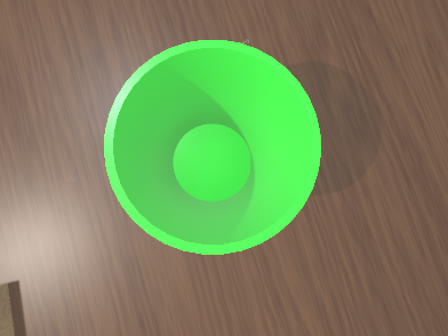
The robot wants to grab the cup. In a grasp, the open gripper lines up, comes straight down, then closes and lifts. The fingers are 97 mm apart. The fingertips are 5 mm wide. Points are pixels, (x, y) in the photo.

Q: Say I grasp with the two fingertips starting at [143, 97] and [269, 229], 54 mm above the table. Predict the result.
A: It's held firmly, and lifts cleanly.
